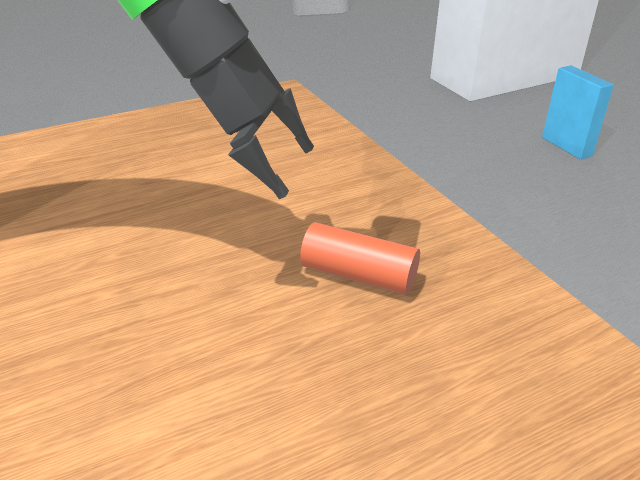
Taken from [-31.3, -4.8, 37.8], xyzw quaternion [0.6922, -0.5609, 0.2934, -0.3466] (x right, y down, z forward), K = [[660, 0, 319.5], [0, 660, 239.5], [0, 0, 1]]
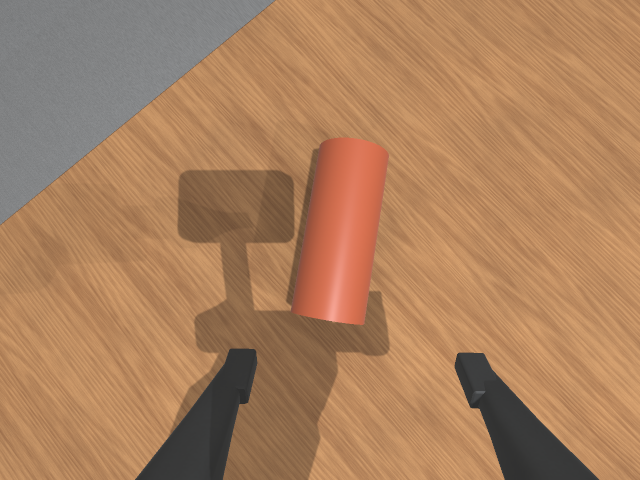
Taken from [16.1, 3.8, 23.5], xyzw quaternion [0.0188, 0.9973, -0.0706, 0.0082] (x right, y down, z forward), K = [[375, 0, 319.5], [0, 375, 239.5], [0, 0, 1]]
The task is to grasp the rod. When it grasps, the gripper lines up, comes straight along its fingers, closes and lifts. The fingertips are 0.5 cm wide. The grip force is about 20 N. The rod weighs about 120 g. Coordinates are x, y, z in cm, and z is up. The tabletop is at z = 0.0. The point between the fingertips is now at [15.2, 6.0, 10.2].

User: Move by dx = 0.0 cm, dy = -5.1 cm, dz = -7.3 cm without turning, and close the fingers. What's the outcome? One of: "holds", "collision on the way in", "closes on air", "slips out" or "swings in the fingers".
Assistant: holds
